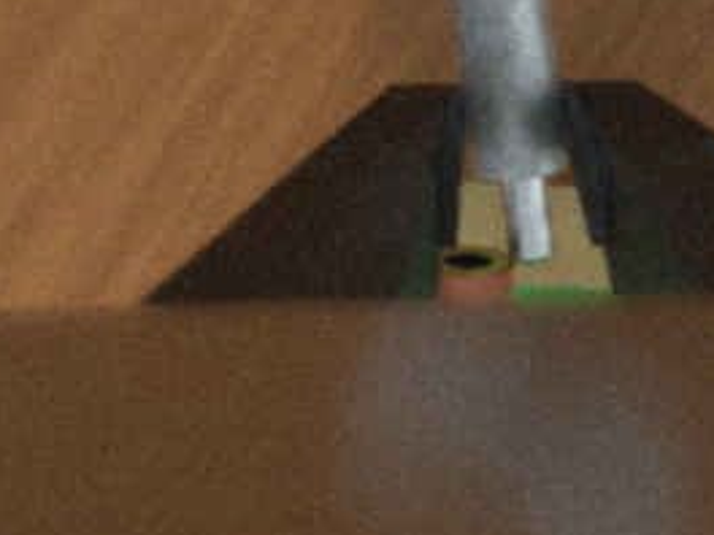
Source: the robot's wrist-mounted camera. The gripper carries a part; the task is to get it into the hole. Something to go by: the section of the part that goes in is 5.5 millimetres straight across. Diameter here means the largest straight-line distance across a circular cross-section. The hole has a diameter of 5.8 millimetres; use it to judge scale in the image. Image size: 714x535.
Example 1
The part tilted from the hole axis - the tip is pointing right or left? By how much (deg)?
9.9 deg right

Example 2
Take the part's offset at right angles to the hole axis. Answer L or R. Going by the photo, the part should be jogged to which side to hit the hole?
L
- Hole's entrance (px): (468, 260)
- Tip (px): (532, 258)
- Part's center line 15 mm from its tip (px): (516, 133)
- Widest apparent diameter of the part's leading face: 33 px
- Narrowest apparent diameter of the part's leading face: 11 px
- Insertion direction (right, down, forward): [-0.04, 0.99, 0.13]
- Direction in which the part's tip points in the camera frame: [0.13, 0.98, 0.12]

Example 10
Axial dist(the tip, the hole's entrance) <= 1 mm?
Yes
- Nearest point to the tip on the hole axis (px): (468, 256)
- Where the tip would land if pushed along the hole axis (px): (532, 262)
